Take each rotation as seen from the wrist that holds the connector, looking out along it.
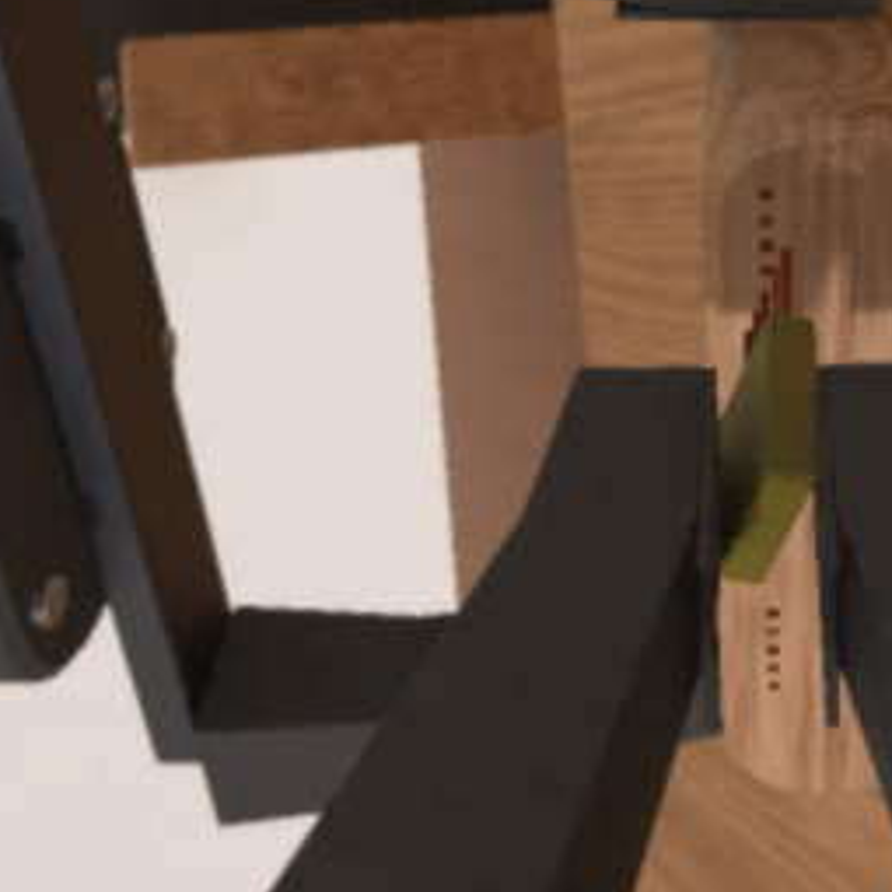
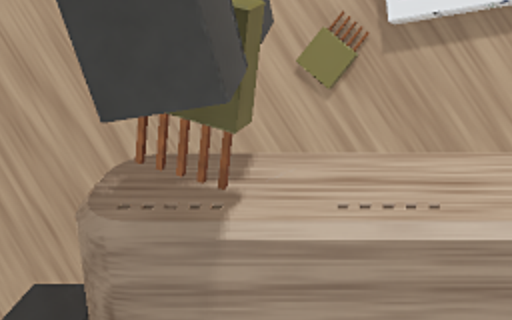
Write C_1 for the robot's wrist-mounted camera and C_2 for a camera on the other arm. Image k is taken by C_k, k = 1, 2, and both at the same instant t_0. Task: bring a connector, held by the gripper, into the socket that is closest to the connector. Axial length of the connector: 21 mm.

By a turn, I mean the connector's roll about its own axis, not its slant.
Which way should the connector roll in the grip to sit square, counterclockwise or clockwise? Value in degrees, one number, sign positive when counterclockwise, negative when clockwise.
+17
